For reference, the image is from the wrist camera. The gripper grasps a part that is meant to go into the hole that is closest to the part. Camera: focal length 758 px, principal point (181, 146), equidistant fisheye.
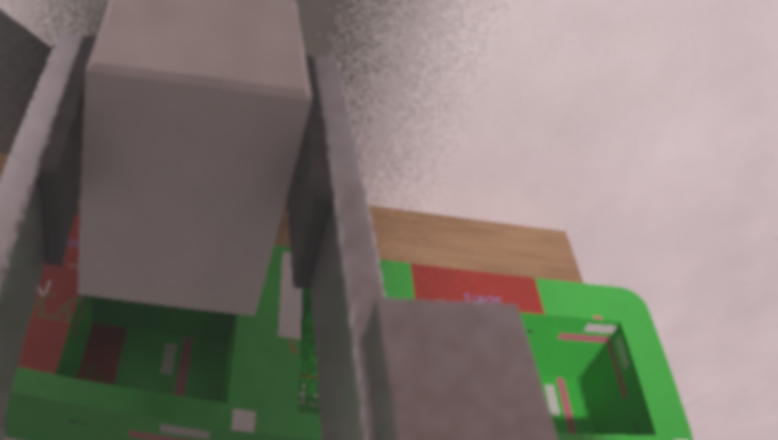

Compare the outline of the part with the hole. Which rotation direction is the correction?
Clockwise

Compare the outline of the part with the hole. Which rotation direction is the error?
Counterclockwise

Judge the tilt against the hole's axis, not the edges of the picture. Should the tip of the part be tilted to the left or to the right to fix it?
The tip should be tilted to the right.

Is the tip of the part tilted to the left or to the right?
The tip is tilted to the left.

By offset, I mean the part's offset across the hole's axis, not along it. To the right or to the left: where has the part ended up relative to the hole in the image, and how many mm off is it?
To the right, 2.0 mm

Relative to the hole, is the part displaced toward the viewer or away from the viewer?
Away from the viewer
